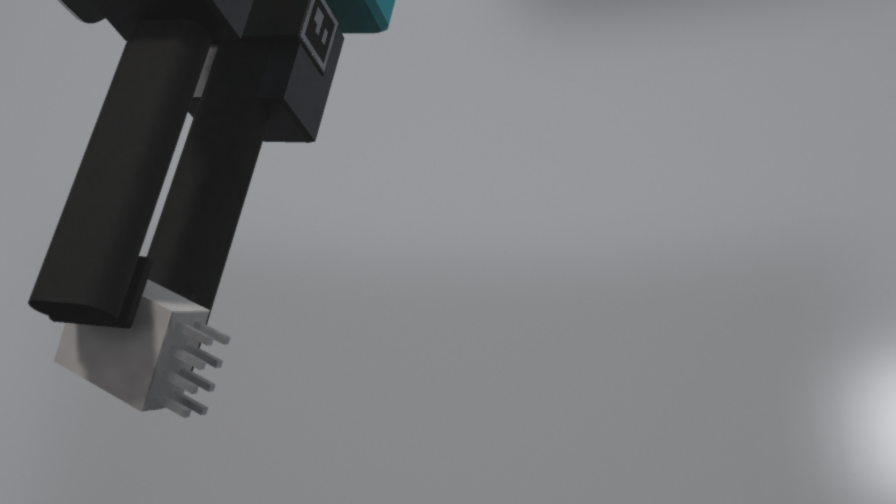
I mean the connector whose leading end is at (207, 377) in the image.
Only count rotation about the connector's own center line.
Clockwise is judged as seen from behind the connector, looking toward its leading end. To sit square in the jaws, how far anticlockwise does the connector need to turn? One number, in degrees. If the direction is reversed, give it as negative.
26

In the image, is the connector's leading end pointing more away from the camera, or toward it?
Toward
